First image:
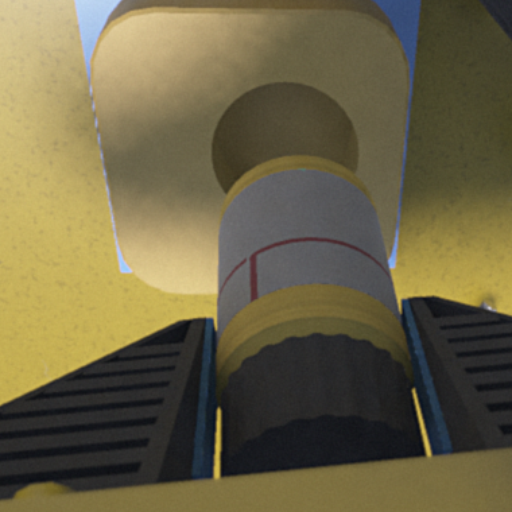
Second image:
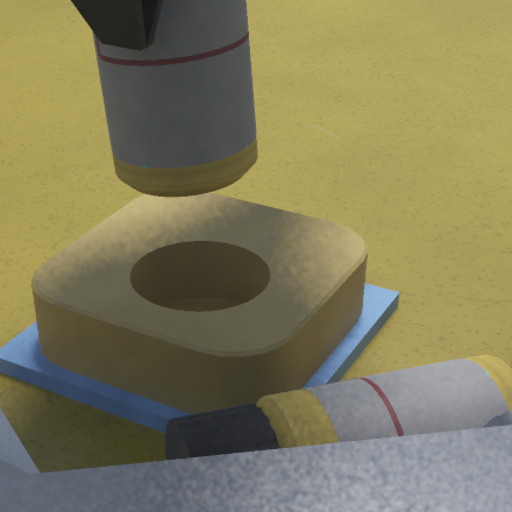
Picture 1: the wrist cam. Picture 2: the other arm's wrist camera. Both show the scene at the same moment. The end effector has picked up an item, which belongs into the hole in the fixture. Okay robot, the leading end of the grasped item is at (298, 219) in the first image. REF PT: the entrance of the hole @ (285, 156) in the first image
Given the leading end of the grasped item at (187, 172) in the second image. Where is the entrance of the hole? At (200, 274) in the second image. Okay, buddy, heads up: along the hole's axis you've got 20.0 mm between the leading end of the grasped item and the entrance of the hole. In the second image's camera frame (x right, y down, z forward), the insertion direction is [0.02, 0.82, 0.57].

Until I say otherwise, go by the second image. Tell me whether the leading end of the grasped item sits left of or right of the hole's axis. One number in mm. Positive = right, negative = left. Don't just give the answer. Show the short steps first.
Leading end at (187, 172), hole at (200, 274)
Gap along the axis ≈ 20.0 mm
Pushed straight in, it lands at (190, 275)
Its miss has a component of 9.9 px left
Scale that way ≈ 5.53 px/mm
Offset = 9.9 / 5.53 = 1.8 mm
=> -1.8
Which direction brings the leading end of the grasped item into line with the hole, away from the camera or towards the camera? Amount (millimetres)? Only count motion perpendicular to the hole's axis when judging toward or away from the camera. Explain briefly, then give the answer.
The second image: leading end at (187, 172), hole at (200, 274)
The first image: leading end at (298, 219), hole at (285, 156)
Let g be the gap along the axis, d the offset away from the second image's camera, and s the offset to the right in the second image
s ≈ -1.8 mm
In the second image it looks 17.1 mm out along the axis: 0.87 g + 0.5 d = 17.1
In the first image it looks 1.0 mm across the axis (right is positive): -0.89 d - 0.46 s = 1.0
Solving: g = 19.8 mm, d = -0.2 mm
=> away, 0.2 mm
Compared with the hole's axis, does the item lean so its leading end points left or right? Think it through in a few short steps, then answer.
Leading end at (187, 172)
20 mm back along its center line: (173, 54)
If it were straight, that would be at (184, 55)
The difference has a component of 11.3 px left
At about 6.33 px/mm, that's 11.3 / 6.33 = 1.8 mm
Its back end leans asin(1.8 / 20) = 5° that way, so its leading end points right
=> right
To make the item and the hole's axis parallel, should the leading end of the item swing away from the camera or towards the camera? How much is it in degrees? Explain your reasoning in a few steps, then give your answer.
If it were straight, the item would be seen about 66° from end-on
It's seen about 68° from end-on
Its back end leans 68 - 66 = 2° away from the camera, so its leading end points towards the camera
=> away, 2 degrees
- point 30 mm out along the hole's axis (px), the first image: (293, 245)
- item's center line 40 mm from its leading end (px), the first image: (317, 411)
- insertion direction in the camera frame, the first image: [-0.09, -0.65, 0.76]
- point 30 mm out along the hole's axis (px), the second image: (197, 114)
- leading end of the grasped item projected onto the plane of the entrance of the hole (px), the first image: (292, 164)
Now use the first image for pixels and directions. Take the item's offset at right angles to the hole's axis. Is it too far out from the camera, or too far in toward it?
Too far out from the camera, 1.5 mm.
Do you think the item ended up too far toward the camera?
No
